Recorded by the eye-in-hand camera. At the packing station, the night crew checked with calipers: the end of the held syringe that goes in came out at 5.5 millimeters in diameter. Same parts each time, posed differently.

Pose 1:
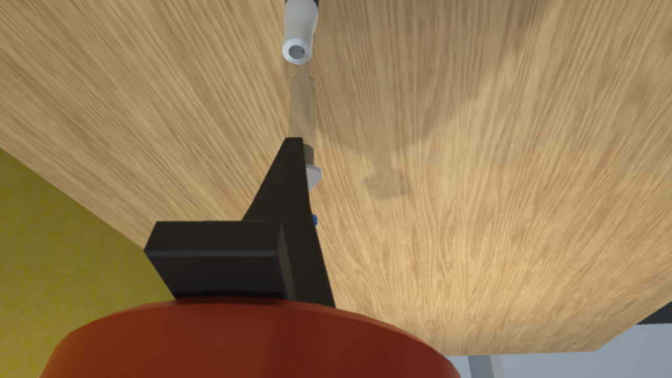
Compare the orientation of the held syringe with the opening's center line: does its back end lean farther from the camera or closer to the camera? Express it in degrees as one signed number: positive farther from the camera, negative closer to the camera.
7
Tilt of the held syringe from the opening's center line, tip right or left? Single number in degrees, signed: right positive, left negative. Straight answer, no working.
-3
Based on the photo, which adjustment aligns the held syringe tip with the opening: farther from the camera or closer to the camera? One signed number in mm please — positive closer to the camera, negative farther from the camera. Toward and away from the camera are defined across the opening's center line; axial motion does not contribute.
0
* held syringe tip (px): [304, 57]
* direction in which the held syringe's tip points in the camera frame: [-0.02, -0.89, 0.46]

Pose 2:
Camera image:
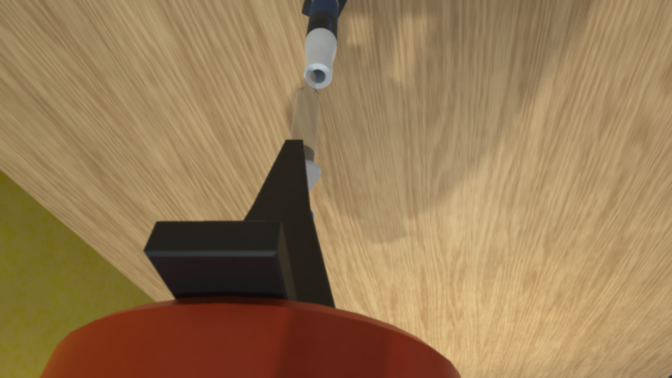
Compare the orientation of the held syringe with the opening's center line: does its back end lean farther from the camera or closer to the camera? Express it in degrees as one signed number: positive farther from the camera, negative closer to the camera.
6
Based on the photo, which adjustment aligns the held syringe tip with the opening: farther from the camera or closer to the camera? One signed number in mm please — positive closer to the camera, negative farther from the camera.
-1
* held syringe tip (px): [310, 75]
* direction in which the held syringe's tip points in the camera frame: [0.03, -0.80, 0.61]

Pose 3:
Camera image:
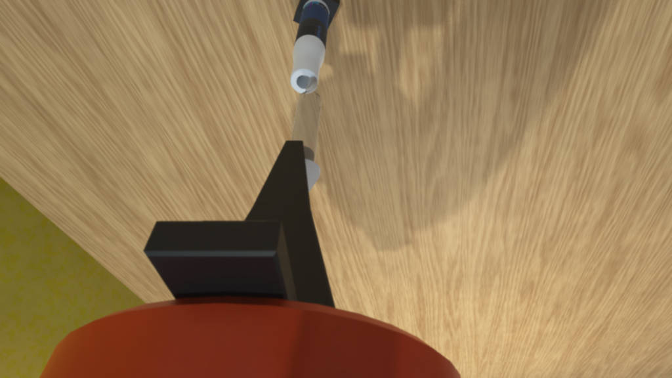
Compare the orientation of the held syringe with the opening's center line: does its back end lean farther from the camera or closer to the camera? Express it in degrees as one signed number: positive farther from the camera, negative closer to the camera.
4
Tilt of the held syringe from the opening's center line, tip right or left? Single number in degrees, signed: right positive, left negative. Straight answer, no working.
0
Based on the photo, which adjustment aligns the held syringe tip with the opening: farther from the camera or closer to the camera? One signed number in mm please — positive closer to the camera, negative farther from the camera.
-2
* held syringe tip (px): [312, 81]
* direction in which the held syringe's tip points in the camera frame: [0.04, -0.76, 0.65]

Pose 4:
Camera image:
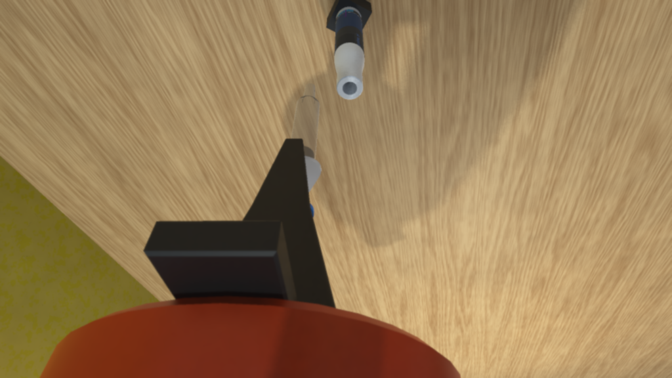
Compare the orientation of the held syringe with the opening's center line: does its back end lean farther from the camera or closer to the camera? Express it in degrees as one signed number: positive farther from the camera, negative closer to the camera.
0
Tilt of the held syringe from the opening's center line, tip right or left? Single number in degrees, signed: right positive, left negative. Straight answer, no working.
0
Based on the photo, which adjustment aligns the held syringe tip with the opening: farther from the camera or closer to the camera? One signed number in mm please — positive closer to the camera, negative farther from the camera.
-3
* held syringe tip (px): [310, 87]
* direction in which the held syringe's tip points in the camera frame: [0.02, -0.72, 0.70]

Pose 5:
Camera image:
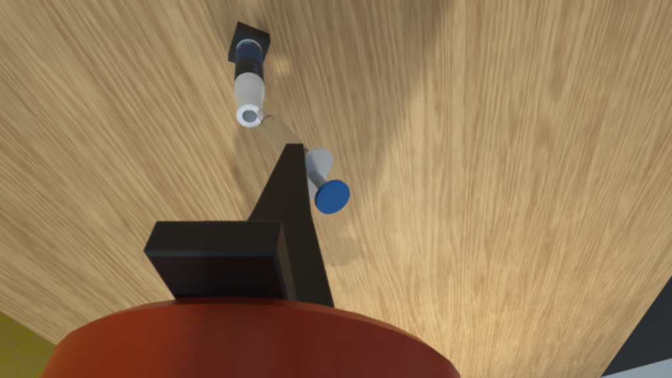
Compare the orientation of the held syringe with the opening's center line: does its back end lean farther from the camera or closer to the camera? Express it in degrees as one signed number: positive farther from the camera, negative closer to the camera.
-9
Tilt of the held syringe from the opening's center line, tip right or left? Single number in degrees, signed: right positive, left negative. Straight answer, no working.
-16
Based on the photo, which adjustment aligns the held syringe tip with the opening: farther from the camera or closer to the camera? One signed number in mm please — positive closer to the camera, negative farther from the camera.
-4
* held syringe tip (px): [260, 113]
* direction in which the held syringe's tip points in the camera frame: [-0.45, -0.51, 0.73]

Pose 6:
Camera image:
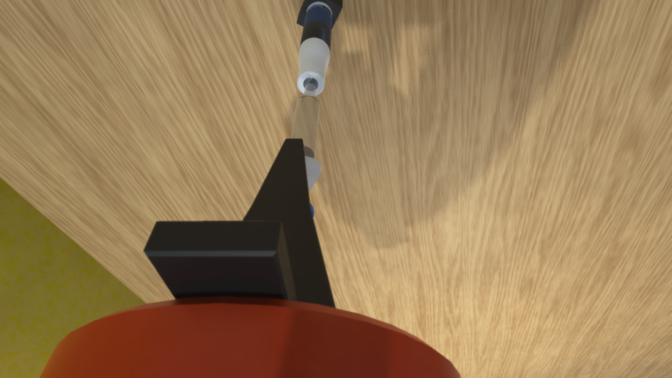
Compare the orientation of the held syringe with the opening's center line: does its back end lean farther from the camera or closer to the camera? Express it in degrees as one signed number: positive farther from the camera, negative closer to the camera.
0
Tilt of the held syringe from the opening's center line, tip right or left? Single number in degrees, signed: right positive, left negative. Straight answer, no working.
0
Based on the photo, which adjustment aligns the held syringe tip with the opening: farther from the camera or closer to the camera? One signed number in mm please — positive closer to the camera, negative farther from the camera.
0
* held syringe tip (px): [310, 87]
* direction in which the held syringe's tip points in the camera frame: [0.02, -0.72, 0.70]

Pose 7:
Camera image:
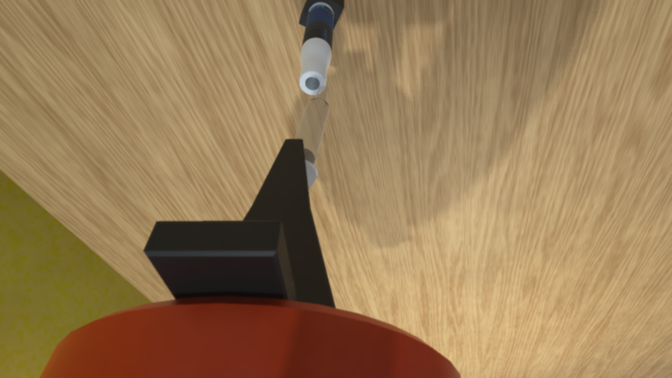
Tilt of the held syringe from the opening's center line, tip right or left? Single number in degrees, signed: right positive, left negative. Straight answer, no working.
7
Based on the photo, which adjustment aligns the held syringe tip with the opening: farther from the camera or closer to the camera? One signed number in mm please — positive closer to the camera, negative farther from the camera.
-1
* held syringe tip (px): [323, 90]
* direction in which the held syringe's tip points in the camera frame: [0.14, -0.71, 0.69]
